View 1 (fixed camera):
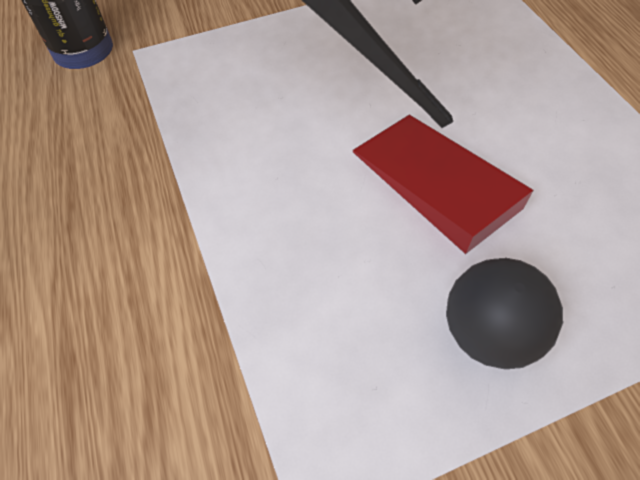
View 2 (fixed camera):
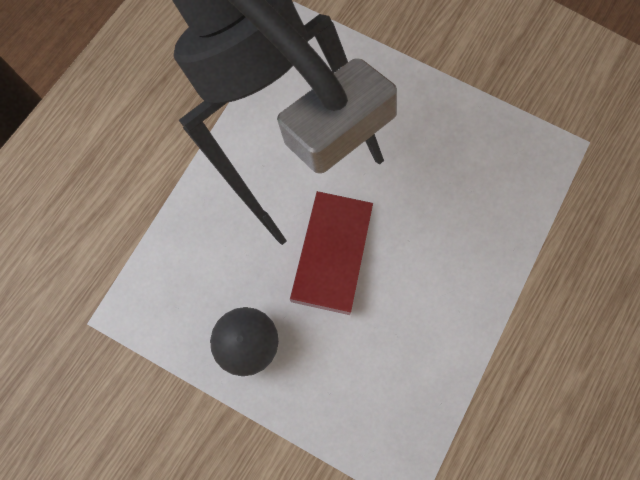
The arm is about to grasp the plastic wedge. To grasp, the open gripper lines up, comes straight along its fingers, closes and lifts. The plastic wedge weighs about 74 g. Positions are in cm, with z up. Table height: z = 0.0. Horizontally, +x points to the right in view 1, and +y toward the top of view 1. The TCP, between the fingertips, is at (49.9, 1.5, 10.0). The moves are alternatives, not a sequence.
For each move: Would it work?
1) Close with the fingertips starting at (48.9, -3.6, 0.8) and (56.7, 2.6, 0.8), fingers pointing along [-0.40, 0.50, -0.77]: Yes
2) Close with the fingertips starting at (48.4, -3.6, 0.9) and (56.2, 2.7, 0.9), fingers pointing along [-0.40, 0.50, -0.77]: Yes
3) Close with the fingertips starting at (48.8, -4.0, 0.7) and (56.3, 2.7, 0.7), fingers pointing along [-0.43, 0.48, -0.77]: Yes
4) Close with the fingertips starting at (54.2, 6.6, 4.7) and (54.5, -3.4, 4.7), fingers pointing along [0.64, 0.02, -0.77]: No
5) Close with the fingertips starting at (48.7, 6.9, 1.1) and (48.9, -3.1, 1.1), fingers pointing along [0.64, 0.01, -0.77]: No
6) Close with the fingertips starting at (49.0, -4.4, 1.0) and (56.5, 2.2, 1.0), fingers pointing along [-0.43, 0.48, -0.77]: Yes
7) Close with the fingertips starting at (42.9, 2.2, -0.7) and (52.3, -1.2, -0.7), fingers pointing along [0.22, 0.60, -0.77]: No
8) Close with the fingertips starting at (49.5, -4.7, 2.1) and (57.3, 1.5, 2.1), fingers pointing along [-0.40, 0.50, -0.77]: No
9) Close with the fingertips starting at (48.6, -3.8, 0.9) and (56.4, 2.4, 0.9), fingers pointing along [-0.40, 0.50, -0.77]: Yes
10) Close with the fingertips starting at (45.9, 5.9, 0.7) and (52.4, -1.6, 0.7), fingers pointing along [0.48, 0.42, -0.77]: No
